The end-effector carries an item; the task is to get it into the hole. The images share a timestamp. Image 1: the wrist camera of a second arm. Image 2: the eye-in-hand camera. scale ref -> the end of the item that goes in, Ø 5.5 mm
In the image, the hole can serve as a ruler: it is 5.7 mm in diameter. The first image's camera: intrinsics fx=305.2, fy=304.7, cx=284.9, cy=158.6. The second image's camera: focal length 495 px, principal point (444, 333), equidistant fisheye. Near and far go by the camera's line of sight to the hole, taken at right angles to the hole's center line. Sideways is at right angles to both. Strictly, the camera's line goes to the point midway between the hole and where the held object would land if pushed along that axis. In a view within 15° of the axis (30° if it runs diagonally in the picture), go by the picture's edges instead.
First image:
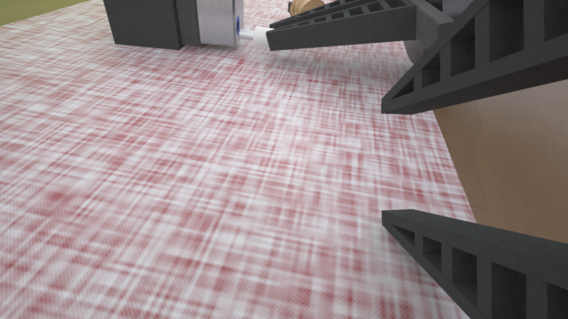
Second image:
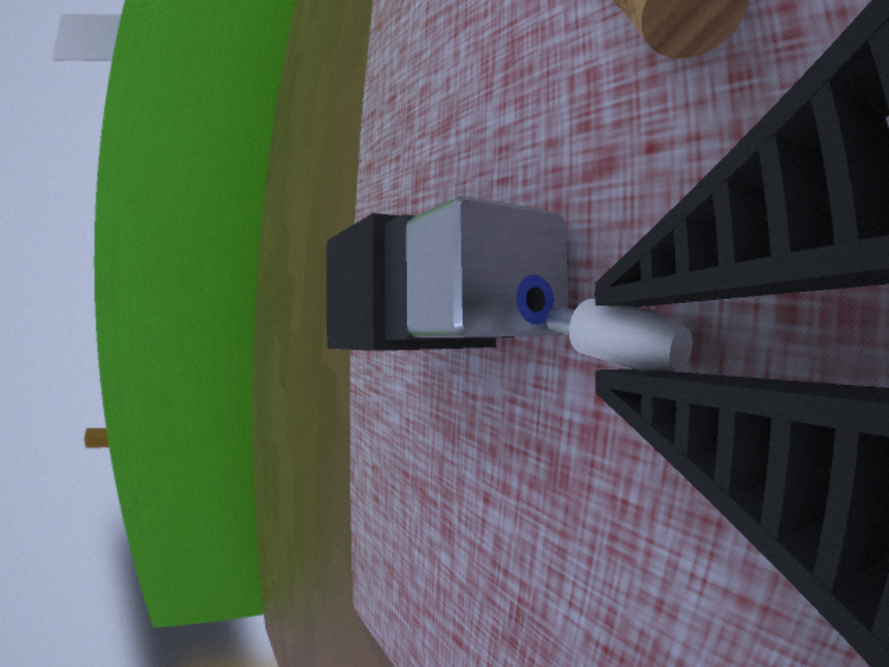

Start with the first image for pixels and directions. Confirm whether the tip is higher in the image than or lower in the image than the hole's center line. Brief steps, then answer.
Tip at (239, 33), hole at (237, 25)
Gap along the axis ≈ 1.8 mm
Pushed straight in, it lands at (236, 33)
Its miss has a component of 7.8 px toward the bottom of the picture
Scale that way ≈ 1.74 px/mm
Offset = 7.8 / 1.74 = 4.5 mm
Answer: Lower
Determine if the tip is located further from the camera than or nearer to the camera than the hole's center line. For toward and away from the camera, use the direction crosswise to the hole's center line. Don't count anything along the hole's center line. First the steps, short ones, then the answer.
The first image: tip at (239, 33), hole at (237, 25)
The second image: tip at (553, 318), hole at (535, 299)
Let g be the gap along the axis, d the offset away from the first image's camera, and s the offset downward in the first image
s ≈ 4.5 mm
In the first image it looks 1.2 mm out along the axis: 0.98 g + 0.2 d = 1.2
In the second image it looks 4.5 mm across the axis (down is positive): -0.93 d + 0.38 s = 4.5
Solving: g = 1.8 mm, d = -3.0 mm
Answer: Nearer
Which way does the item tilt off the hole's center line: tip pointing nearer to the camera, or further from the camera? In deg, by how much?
Further, 11°
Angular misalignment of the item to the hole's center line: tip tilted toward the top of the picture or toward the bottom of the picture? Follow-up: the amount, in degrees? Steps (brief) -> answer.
Tip at (239, 33)
10 mm back along its center line: (254, 36)
If it were straight, that would be at (255, 35)
The difference has a component of 1.0 px toward the bottom of the picture
At about 1.75 px/mm, that's 1.0 / 1.75 = 0.6 mm
Its tail end leans asin(0.6 / 10) = 3° that way, so its tip points toward the top of the picture
Answer: Up, 3°
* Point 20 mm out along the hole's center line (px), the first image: (269, 28)
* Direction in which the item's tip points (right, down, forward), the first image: [-0.96, -0.22, 0.16]
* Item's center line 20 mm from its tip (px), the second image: (621, 334)
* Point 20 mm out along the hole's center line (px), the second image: (603, 293)
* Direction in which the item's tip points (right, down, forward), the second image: [-0.51, -0.18, 0.84]
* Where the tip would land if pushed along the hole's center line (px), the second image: (547, 318)
